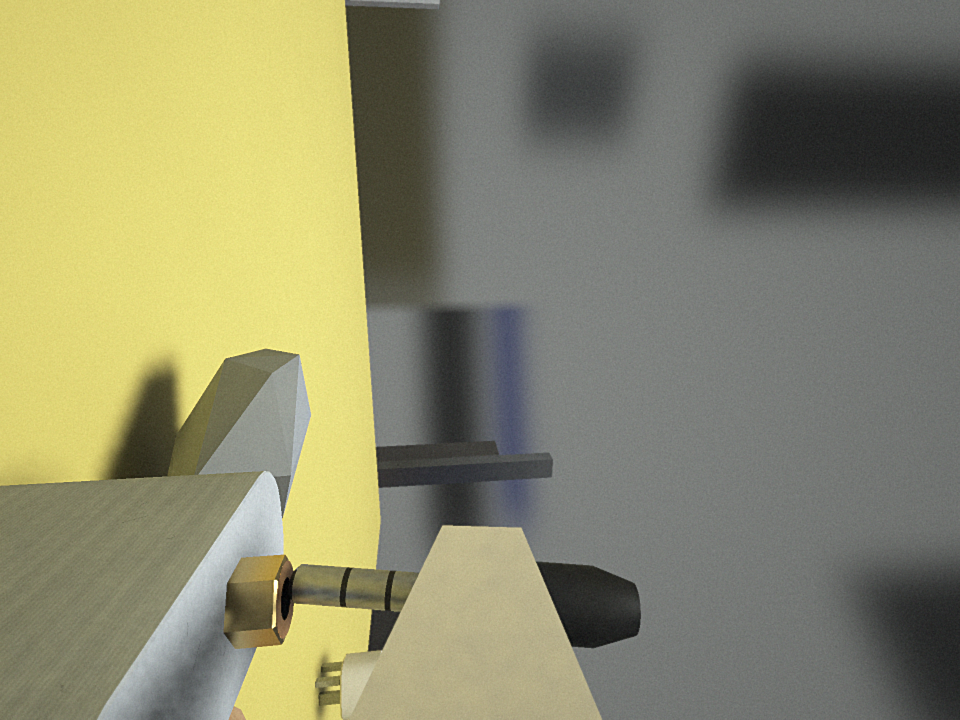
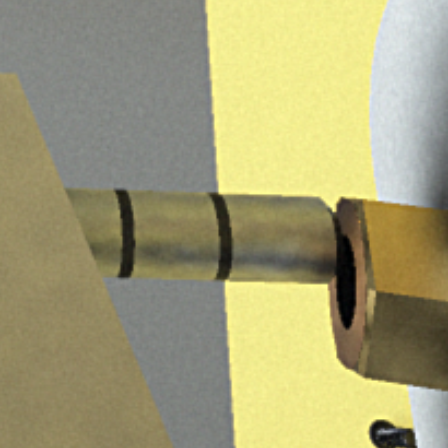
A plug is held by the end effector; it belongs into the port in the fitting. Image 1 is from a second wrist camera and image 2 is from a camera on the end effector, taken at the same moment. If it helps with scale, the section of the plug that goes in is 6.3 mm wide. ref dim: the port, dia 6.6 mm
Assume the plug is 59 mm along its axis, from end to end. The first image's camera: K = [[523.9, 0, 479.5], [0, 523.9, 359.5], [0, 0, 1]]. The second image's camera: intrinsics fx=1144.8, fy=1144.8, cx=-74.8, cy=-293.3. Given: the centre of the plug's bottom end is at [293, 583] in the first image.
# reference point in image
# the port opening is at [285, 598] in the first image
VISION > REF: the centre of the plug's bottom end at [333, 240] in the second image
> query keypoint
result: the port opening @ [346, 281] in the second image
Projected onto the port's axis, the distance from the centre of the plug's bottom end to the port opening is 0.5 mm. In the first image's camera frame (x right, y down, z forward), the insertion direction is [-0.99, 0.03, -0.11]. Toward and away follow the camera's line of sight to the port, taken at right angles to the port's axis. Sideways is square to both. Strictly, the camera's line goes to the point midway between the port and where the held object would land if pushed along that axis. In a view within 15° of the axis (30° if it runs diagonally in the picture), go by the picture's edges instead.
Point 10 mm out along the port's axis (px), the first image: [347, 593]
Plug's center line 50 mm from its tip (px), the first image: [583, 604]
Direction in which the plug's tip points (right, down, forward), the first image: [-1.00, -0.07, 0.02]
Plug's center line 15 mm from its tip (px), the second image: [145, 233]
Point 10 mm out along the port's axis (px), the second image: [213, 262]
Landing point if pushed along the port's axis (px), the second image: [339, 241]
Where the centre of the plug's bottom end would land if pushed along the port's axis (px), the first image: [290, 583]
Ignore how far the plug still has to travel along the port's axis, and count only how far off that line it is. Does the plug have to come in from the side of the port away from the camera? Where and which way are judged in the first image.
Yes
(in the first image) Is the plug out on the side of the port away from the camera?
Yes
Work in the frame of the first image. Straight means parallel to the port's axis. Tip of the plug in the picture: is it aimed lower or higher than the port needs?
higher
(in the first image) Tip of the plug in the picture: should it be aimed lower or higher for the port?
lower
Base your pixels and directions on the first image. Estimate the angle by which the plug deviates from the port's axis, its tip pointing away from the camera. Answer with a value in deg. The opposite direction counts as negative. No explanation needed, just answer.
5
